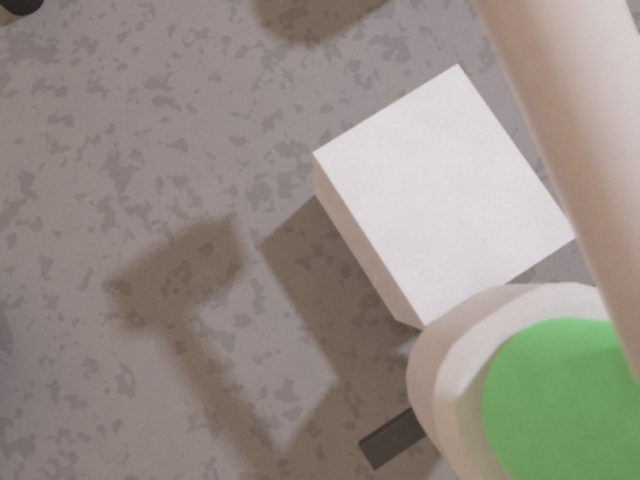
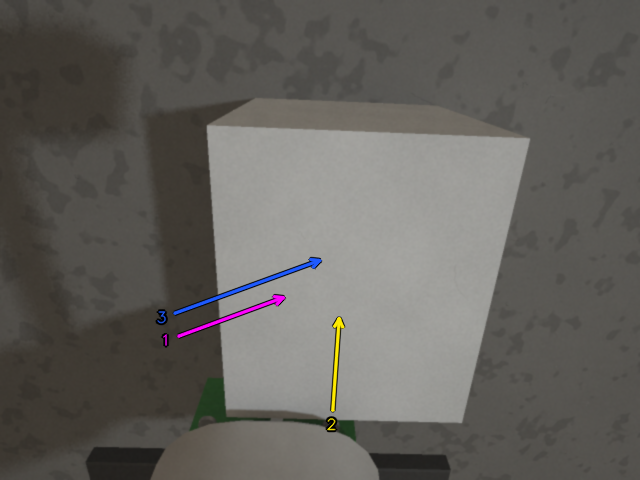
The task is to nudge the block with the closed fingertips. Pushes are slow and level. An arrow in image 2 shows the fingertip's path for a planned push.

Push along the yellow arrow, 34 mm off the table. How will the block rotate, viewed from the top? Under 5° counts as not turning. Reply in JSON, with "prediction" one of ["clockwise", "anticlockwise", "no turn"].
{"prediction": "no turn"}
